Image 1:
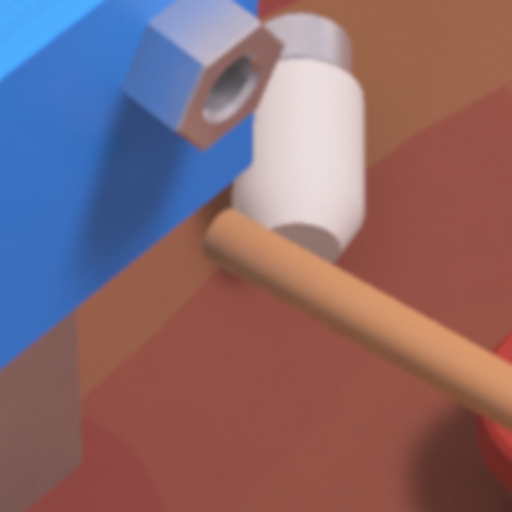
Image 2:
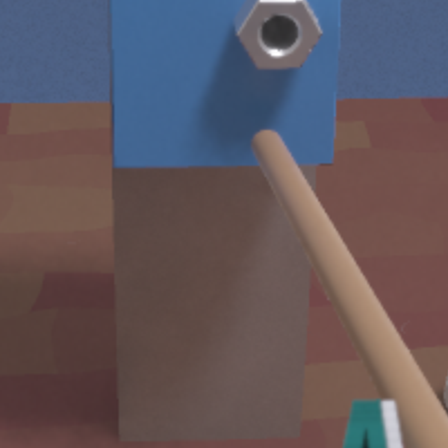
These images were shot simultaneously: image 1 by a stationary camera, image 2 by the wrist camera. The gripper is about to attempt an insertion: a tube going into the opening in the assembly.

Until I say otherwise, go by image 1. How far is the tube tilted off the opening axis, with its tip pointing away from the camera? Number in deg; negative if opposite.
3
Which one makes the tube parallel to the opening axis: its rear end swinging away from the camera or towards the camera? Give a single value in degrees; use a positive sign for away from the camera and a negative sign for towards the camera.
3
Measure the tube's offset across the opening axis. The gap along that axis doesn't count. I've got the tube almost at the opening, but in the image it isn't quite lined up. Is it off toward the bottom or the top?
bottom
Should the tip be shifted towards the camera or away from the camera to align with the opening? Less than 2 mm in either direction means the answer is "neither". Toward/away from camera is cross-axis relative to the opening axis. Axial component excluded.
towards
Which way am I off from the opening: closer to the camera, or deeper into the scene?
Deeper into the scene.
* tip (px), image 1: (220, 234)
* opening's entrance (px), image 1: (232, 88)
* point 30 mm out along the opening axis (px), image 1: (422, 231)
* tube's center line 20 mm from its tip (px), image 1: (348, 306)
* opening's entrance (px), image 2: (279, 34)
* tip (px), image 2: (266, 144)
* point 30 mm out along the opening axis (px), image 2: (296, 89)
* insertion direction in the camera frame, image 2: [-0.02, -0.31, 0.95]
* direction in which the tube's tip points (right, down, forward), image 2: [-0.11, -0.20, 0.97]
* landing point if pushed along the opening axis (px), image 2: (266, 143)
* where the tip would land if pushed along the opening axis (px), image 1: (216, 231)
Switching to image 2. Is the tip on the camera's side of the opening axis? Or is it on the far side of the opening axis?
far side
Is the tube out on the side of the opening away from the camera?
Yes
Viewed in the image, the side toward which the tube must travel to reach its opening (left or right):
Right
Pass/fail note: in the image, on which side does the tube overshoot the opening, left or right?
Left
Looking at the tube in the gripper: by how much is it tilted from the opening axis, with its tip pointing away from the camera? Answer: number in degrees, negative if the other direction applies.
5
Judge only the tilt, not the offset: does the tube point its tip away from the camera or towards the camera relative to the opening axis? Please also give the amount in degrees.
5° away
